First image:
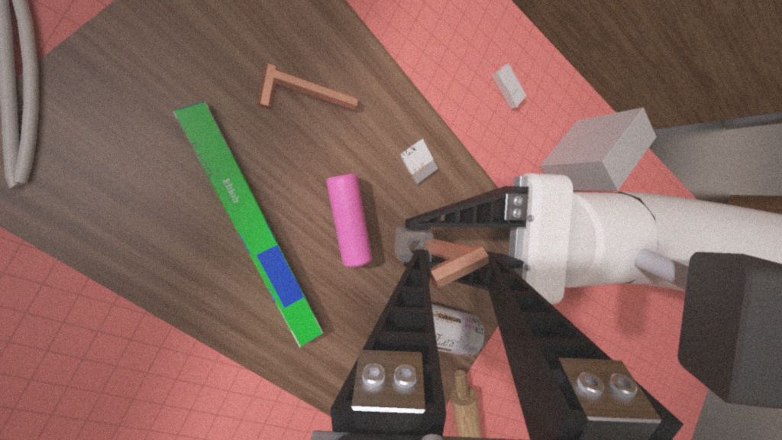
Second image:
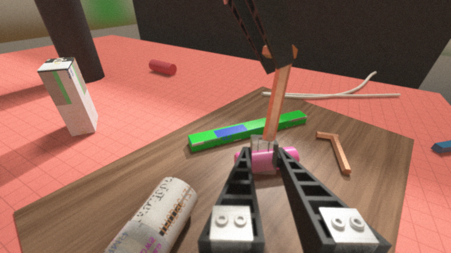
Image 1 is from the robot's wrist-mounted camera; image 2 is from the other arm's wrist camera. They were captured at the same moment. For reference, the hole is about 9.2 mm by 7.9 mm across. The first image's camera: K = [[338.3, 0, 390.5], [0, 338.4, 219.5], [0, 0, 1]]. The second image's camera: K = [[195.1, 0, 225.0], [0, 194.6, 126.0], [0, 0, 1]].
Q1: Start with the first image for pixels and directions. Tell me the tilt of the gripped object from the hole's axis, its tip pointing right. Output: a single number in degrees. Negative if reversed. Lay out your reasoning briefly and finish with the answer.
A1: Tip at [430, 245]
50 mm back along its center line: [466, 256]
If it were straight, that would be at [456, 266]
The difference has a component of 10.8 px right
At about 2.18 px/mm, that's 10.8 / 2.18 = 5.0 mm
Its back end leans asin(5.0 / 50) = 6° that way, so its tip points left
Answer: -6
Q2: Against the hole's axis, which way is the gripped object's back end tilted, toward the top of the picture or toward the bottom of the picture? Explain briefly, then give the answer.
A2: Tip at [430, 245]
50 mm back along its center line: [466, 256]
If it were straight, that would be at [456, 266]
The difference has a component of 9.3 px toward the top of the picture
At about 2.2 px/mm, that's 9.3 / 2.2 = 4.2 mm
Its back end leans asin(4.2 / 50) = 5° that way, so its tip points toward the bottom of the picture
Answer: Up
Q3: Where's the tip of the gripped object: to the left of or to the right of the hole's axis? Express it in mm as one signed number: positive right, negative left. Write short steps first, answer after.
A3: Tip at [430, 245], hole at [416, 247]
Gap along the axis ≈ 2.7 mm
Pushed straight in, it lands at [429, 245]
Its miss has a component of 13.5 px right
Scale that way ≈ 1.64 px/mm
Offset = 13.5 / 1.64 = 8.2 mm
Answer: 8.2
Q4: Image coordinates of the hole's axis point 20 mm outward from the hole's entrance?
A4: [423, 254]
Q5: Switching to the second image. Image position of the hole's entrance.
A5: [264, 139]
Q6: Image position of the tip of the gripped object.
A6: [268, 139]
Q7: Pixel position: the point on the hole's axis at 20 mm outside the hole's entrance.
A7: [266, 112]
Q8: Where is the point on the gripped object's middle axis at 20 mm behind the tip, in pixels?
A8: [274, 112]
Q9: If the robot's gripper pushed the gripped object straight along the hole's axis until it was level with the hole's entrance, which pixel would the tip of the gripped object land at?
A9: [268, 143]
